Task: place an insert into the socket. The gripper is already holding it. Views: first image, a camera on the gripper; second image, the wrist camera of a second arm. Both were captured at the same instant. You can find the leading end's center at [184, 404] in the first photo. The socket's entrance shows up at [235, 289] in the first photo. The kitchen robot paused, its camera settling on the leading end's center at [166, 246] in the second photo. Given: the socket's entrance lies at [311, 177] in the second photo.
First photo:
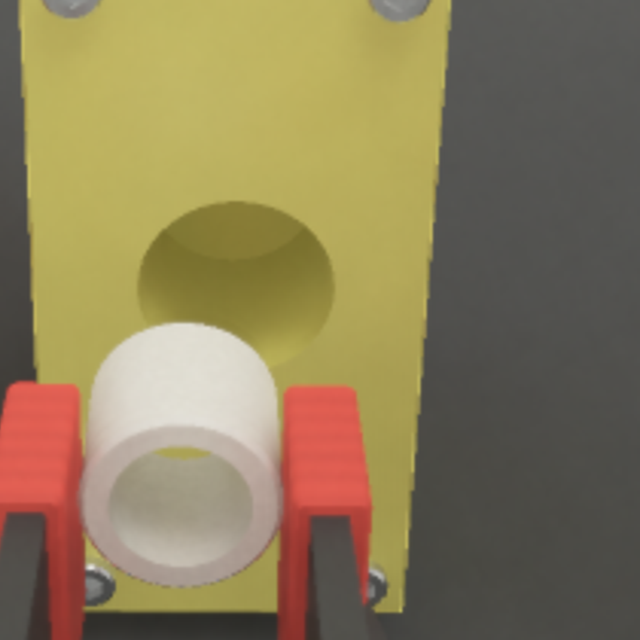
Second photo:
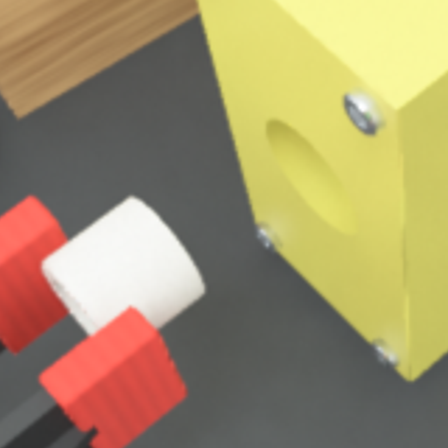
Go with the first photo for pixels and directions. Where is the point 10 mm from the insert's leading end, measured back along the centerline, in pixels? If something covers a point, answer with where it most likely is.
[182, 464]

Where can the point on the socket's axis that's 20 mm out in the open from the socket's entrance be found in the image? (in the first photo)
[238, 391]

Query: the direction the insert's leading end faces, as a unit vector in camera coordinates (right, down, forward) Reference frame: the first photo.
[0.00, -0.39, 0.92]

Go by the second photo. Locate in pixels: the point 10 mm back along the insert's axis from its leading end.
[113, 286]

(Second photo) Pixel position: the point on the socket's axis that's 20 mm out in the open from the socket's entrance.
[211, 256]

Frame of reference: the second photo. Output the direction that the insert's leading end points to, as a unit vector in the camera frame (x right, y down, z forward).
[0.75, -0.61, 0.26]

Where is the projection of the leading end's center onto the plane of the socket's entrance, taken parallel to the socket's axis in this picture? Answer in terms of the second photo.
[288, 152]

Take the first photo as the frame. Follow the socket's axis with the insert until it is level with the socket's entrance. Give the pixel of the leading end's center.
[187, 279]

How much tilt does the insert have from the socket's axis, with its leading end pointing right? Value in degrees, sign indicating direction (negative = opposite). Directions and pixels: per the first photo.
0

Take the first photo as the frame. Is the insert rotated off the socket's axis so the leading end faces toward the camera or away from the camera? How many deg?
2 degrees away

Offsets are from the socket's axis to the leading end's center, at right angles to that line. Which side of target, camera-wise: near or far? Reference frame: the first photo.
Near.

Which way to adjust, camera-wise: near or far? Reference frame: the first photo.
Far.

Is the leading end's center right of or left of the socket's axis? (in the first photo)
Left

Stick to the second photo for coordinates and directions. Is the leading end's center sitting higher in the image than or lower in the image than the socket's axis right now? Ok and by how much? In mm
5.2 mm higher

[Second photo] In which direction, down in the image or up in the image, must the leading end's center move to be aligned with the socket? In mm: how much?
5.2 mm down
